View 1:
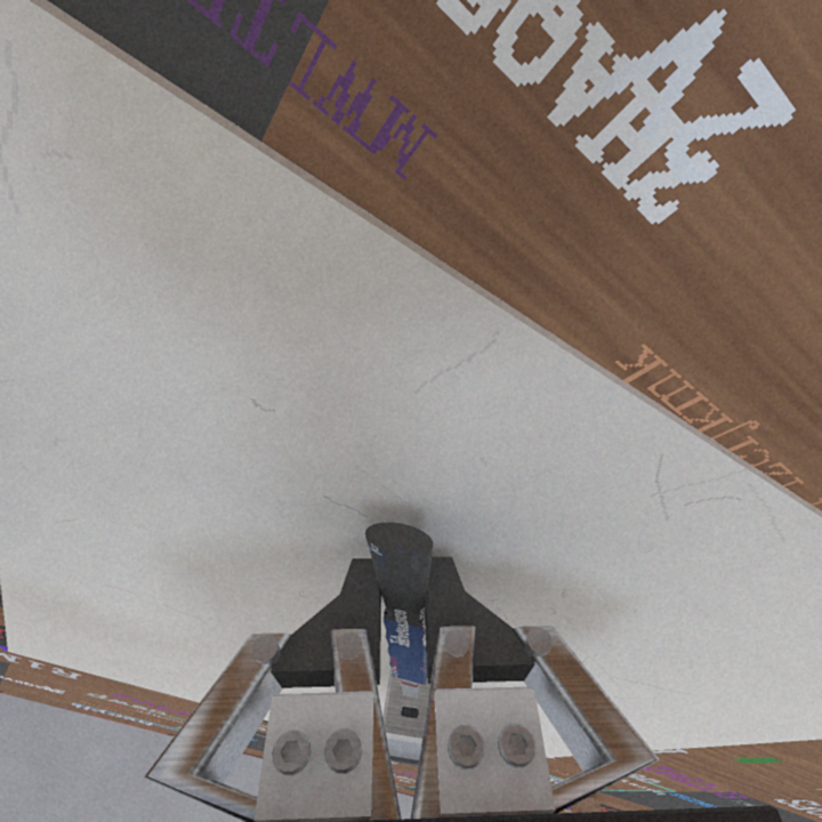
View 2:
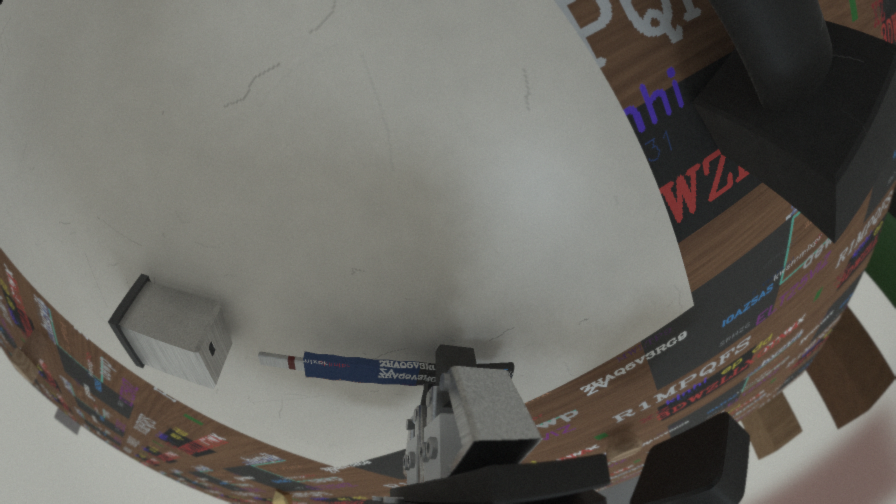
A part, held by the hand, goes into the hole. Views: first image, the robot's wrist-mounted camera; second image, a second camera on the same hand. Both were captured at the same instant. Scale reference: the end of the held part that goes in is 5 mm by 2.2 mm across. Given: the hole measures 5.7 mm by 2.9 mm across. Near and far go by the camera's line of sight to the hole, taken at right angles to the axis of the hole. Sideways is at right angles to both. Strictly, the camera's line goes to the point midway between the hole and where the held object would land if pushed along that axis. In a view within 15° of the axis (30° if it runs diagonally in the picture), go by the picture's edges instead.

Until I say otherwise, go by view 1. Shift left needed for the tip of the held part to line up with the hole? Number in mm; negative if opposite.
0.3

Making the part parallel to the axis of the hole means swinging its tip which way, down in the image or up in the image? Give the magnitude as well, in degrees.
4 deg up

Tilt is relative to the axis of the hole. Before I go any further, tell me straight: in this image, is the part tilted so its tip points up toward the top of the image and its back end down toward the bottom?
No

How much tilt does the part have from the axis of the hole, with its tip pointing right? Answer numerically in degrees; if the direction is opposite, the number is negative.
2

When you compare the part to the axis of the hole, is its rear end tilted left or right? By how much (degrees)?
2 deg left

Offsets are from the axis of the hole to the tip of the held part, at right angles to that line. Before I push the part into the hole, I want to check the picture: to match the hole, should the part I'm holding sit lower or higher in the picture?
lower

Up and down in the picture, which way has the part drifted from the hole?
Up

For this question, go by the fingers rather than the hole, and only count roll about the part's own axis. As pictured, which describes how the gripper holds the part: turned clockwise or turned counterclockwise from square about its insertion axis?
It's held turned clockwise from square.

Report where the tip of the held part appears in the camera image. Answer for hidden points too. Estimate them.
(411, 693)

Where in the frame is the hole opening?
(409, 712)

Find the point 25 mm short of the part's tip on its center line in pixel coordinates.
(408, 662)

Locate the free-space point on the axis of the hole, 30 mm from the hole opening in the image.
(410, 687)

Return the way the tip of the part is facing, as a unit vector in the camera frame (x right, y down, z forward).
[0.02, 0.72, 0.69]

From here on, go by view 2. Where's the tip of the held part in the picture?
(259, 358)

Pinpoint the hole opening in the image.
(212, 349)

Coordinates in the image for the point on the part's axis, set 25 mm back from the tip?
(333, 367)

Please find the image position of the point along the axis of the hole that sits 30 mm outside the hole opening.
(294, 369)

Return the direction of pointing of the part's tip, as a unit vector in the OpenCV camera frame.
[-0.96, -0.12, -0.26]

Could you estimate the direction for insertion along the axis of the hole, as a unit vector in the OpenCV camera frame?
[-0.95, -0.18, -0.24]

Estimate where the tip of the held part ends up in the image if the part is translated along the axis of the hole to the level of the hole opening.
(213, 345)

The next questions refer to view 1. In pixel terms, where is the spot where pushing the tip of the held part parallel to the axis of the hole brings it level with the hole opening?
(410, 707)
